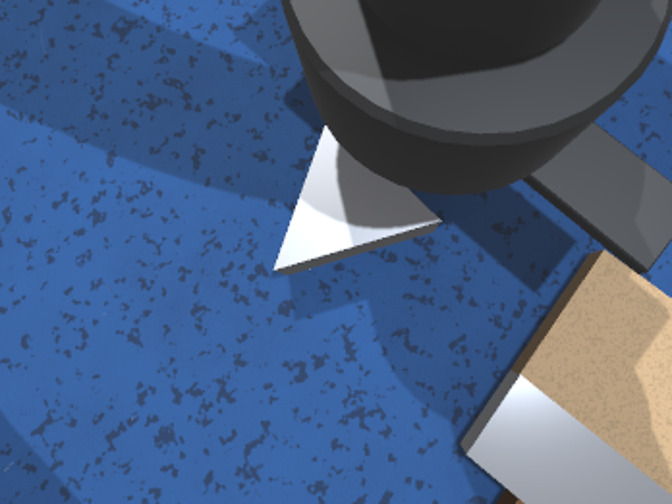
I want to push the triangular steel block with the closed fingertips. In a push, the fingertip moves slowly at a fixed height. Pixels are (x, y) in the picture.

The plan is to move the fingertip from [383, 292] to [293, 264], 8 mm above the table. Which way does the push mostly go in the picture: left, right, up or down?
left

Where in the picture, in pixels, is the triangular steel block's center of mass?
[350, 206]

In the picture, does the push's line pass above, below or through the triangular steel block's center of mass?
Below it

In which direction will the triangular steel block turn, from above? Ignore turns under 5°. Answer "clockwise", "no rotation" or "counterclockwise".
clockwise
